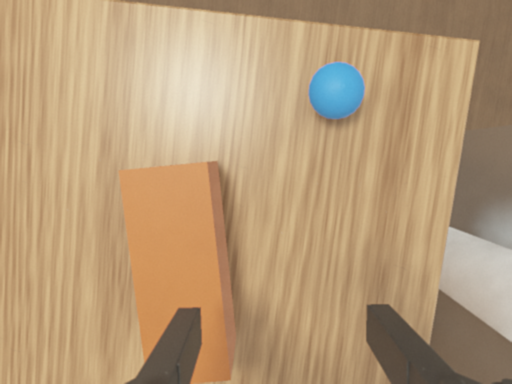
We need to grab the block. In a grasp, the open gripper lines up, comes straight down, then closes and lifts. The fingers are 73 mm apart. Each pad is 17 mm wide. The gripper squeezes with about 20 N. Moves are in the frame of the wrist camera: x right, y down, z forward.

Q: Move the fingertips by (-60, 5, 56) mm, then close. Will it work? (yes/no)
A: no
